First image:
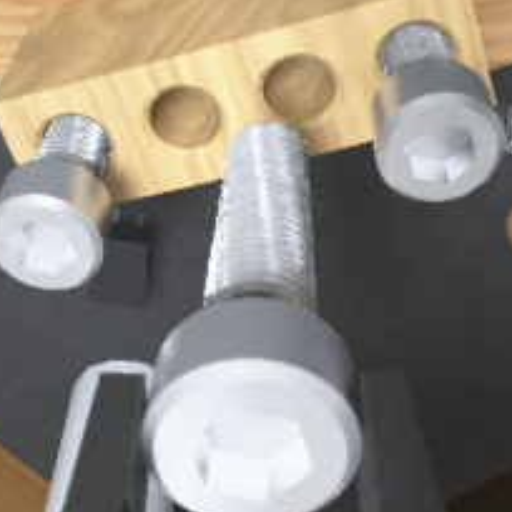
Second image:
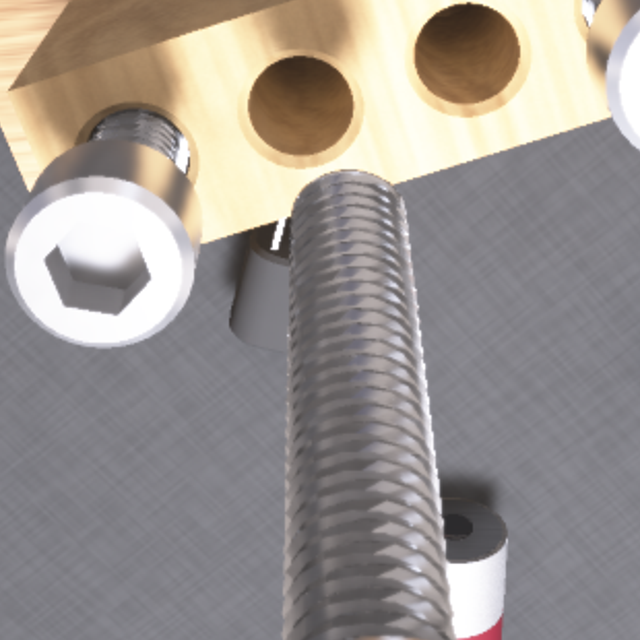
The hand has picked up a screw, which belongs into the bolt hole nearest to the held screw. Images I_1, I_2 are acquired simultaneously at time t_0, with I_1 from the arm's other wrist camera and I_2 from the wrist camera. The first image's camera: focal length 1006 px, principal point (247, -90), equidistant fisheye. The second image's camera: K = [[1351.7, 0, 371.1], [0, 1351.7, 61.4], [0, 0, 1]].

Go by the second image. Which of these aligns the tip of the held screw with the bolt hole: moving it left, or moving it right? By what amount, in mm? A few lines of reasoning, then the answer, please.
Tip at (347, 215), bolt hole at (300, 109)
Gap along the axis ≈ 40.2 mm
Pushed straight in, it lands at (343, 131)
Its miss has a component of 42.9 px right
Scale that way ≈ 5.11 px/mm
Offset = 42.9 / 5.11 = 8.4 mm
Answer: left, 8.4 mm

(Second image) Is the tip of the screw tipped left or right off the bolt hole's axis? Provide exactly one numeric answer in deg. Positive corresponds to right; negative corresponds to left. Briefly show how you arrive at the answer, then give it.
Tip at (347, 215)
50 mm back along its center line: (358, 428)
If it were straight, that would be at (355, 368)
The difference has a component of 3.5 px right
At about 7.45 px/mm, that's 3.5 / 7.45 = 0.5 mm
Its rear end leans asin(0.5 / 50) = 1° that way, so its tip points left
Answer: -1

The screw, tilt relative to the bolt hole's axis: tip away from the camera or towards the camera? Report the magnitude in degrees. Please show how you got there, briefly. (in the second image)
If it were straight, the screw would be seen about 24° from end-on
It's seen about 35° from end-on
Its rear end leans 35 - 24 = 11° away from the camera, so its tip points towards the camera
Answer: towards, 11°

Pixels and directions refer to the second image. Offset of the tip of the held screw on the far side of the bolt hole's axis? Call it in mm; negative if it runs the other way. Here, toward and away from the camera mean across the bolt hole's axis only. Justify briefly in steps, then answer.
The second image: tip at (347, 215), bolt hole at (300, 109)
The first image: tip at (267, 157), bolt hole at (299, 92)
Let g be the gap along the axis, d the offset away from the second image's camera, and s the offset to the right in the second image
s ≈ 8.4 mm
In the second image it looks 17.4 mm out along the axis: 0.33 g + 0.94 d - 0.04 s = 17.4
In the first image it looks 15.4 mm out along the axis: 0.49 g - 0.87 d - 0.05 s = 15.4
Solving: g = 40.5 mm, d = 4.6 mm
Answer: 4.6
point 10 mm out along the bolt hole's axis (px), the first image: (300, 110)
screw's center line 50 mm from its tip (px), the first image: (262, 251)
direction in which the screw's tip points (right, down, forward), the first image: [0.04, -0.14, 0.99]
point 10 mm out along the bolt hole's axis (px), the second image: (300, 127)
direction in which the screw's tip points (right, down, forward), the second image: [-0.04, -0.48, 0.88]
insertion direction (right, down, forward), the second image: [-0.04, -0.30, 0.95]
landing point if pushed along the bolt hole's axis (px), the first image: (269, 77)

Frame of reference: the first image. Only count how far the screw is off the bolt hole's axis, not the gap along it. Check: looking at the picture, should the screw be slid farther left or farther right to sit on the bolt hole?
Farther right

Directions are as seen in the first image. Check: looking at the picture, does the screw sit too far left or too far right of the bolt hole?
Too far left
